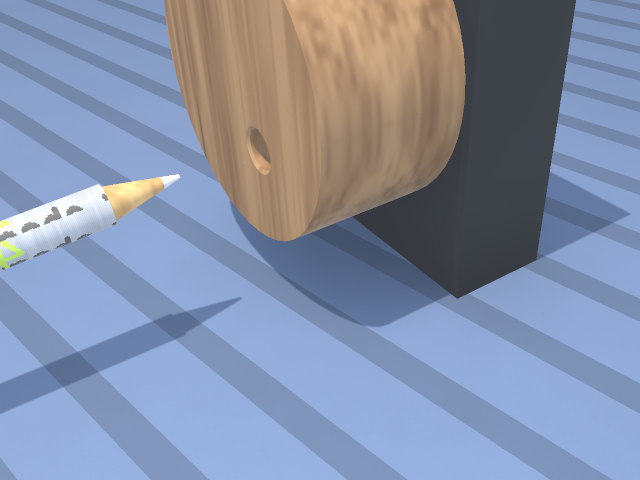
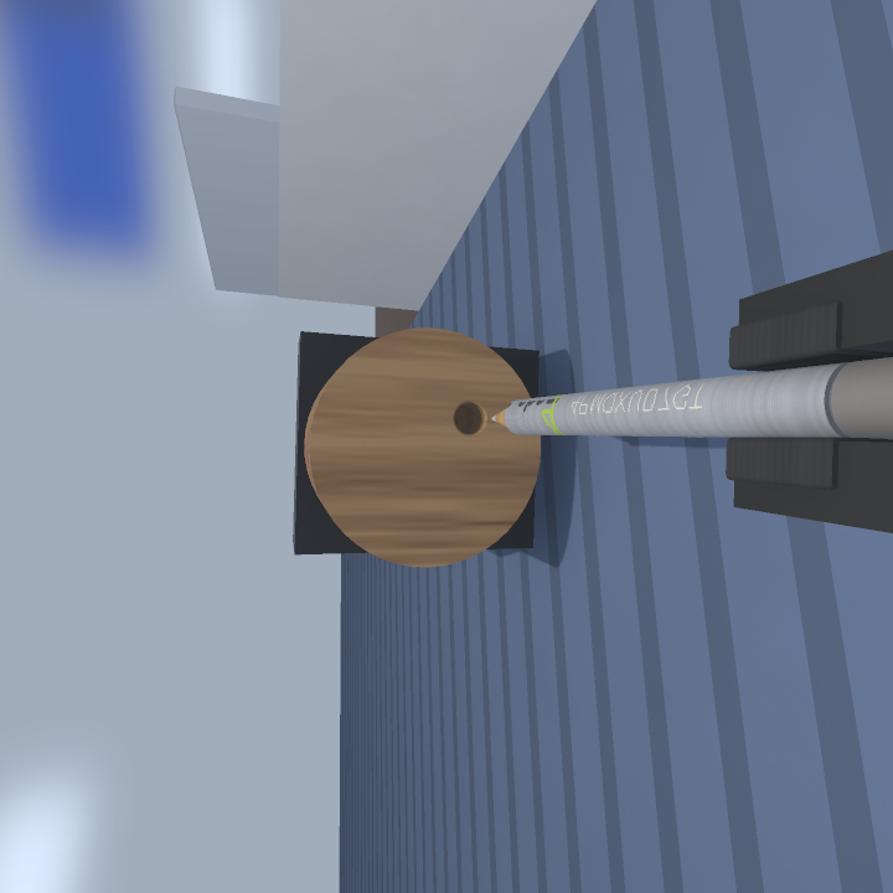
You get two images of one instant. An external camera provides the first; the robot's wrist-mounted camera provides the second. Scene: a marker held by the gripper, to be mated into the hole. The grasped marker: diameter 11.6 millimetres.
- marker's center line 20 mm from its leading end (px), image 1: (110, 203)
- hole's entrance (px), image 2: (470, 418)
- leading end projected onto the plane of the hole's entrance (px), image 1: (257, 150)
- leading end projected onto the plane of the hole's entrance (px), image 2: (471, 420)
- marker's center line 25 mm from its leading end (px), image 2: (526, 416)
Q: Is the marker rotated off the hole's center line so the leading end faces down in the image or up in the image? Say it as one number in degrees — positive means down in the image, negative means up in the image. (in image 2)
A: -1
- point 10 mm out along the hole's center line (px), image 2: (478, 417)
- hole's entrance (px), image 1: (258, 150)
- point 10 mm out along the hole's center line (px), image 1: (227, 160)
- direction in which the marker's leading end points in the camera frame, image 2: [-0.34, -0.02, 0.94]
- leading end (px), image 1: (179, 176)
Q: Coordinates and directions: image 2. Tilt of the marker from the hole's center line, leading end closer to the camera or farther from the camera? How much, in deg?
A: 4 deg closer
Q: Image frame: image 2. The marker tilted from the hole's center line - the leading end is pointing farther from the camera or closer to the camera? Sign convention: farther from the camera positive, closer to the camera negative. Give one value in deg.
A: -4
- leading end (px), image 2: (493, 418)
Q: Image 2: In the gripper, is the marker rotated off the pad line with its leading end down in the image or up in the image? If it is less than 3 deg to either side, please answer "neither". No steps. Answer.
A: neither
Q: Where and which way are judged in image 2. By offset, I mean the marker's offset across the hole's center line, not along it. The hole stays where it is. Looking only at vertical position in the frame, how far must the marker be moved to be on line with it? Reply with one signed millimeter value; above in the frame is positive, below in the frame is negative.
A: +1 mm
